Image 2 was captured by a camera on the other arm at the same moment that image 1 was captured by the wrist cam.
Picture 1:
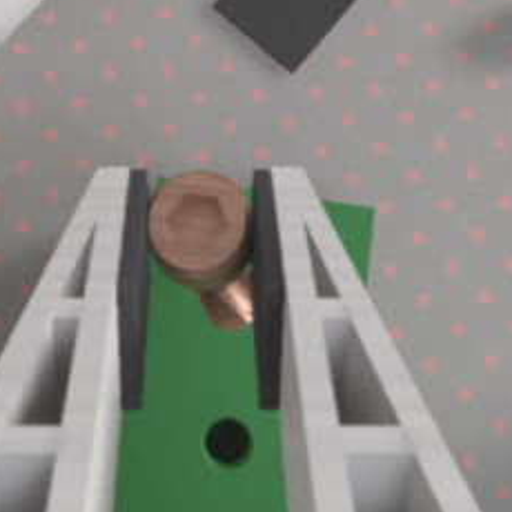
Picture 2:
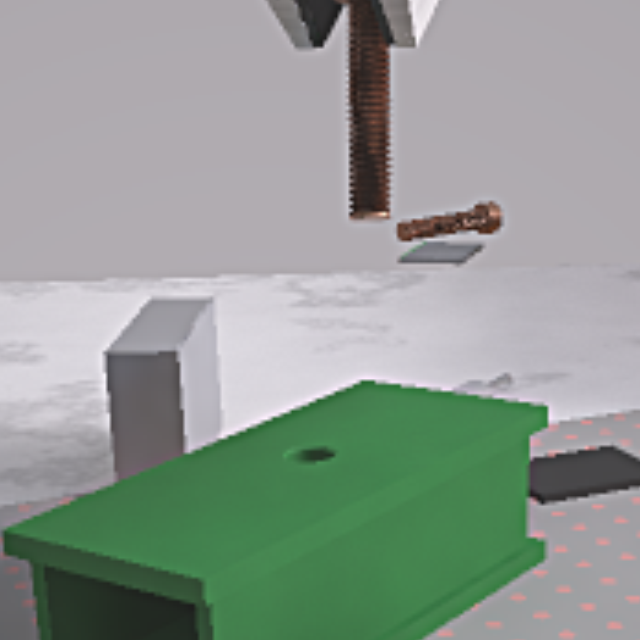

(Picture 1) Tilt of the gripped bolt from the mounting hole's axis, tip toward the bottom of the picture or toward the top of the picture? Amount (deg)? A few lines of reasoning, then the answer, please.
Tip at (231, 305)
30 mm back along its center line: (211, 256)
If it were straight, that would be at (238, 323)
The difference has a component of 65.9 px toward the top of the picture
At about 8.32 px/mm, that's 65.9 / 8.32 = 7.9 mm
Its back end leans asin(7.9 / 30) = 15° that way, so its tip points toward the bottom of the picture
Answer: down, 15 degrees
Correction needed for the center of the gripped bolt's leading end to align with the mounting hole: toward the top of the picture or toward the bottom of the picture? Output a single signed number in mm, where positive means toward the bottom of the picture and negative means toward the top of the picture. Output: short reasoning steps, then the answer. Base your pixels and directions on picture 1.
Tip at (231, 305), mounting hole at (227, 443)
Gap along the axis ≈ 36.6 mm
Pushed straight in, it lands at (225, 291)
Its miss has a component of 152.1 px toward the top of the picture
Scale that way ≈ 5.63 px/mm
Offset = 152.1 / 5.63 = 27.0 mm
Answer: 27.0
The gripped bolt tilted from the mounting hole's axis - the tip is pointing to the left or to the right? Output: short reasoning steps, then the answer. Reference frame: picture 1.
Tip at (231, 305)
30 mm back along its center line: (211, 256)
If it were straight, that would be at (238, 323)
The difference has a component of 27.2 px to the left
At about 8.1 px/mm, that's 27.2 / 8.1 = 3.4 mm
Its back end leans asin(3.4 / 30) = 7° that way, so its tip points to the right
Answer: right
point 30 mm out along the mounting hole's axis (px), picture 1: (232, 484)
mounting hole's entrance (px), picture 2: (309, 453)
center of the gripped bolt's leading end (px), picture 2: (370, 218)
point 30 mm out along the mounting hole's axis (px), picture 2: (302, 285)
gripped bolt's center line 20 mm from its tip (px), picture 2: (369, 105)
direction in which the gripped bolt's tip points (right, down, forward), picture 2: [0.02, 0.99, 0.11]
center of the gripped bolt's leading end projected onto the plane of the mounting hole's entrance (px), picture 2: (375, 413)
